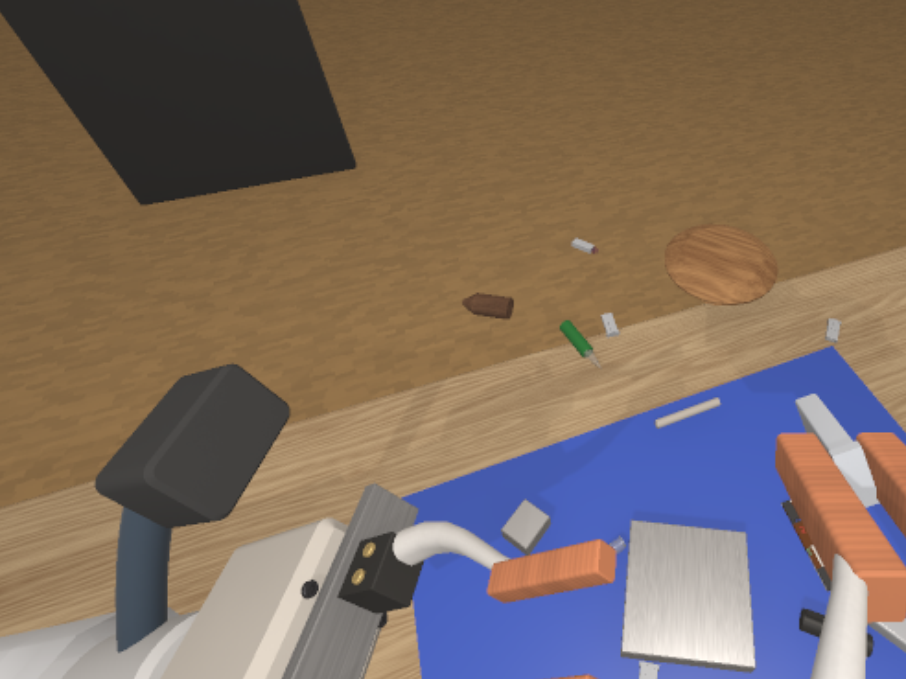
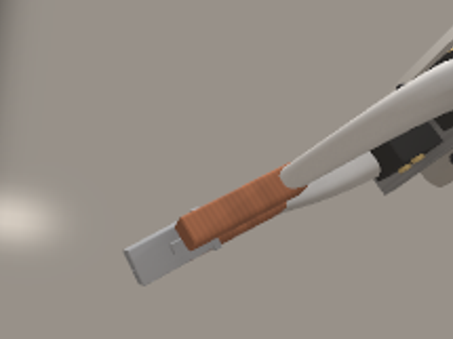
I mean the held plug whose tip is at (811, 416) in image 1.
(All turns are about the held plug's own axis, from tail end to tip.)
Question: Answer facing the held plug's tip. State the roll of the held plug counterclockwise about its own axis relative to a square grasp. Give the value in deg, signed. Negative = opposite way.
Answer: -21.6
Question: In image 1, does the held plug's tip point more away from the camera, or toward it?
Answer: away
